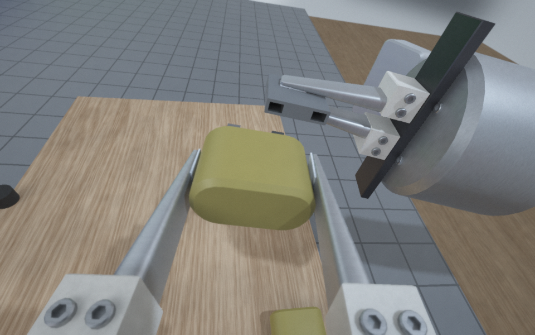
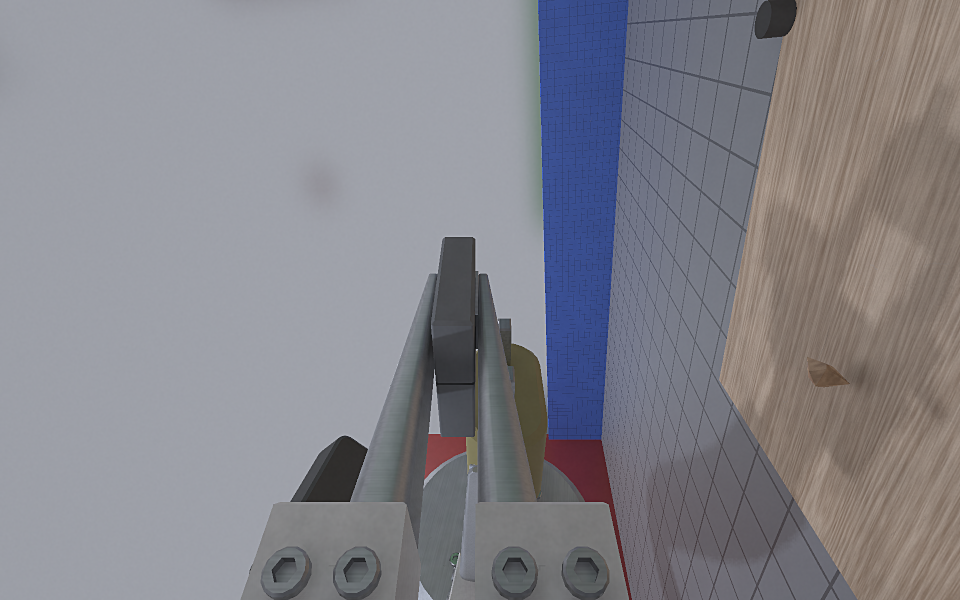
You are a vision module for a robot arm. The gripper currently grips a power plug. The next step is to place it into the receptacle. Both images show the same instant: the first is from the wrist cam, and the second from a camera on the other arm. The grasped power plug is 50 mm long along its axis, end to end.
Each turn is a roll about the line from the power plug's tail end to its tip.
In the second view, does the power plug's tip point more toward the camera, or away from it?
toward
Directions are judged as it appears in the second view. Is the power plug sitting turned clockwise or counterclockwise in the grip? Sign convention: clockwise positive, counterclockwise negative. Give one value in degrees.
-10
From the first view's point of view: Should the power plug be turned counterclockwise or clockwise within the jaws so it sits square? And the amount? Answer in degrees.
counterclockwise, 10 deg
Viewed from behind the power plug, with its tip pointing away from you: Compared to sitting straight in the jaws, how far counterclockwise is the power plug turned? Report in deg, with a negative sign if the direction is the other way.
-10
